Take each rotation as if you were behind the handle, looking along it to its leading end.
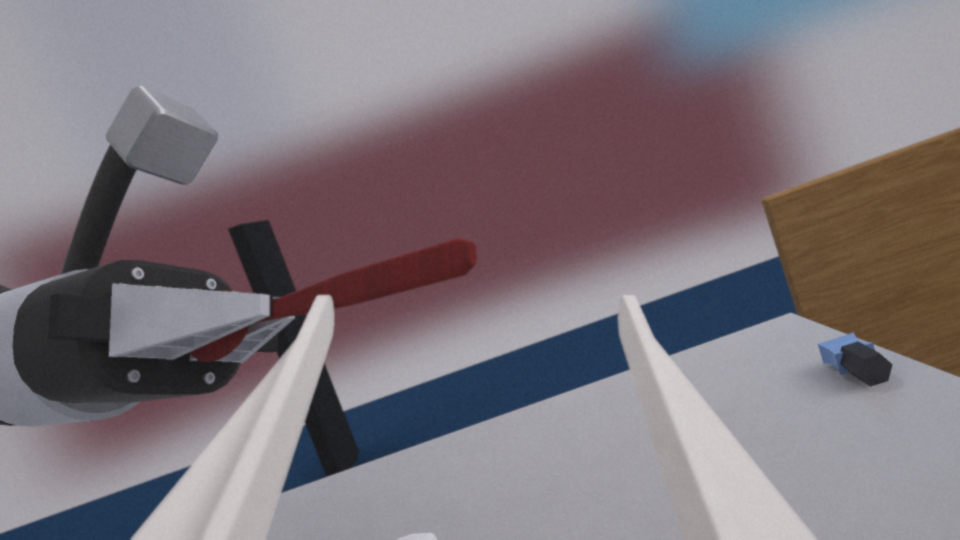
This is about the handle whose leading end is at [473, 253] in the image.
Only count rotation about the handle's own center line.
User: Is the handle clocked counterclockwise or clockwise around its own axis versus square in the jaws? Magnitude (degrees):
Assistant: 5.2 degrees counterclockwise
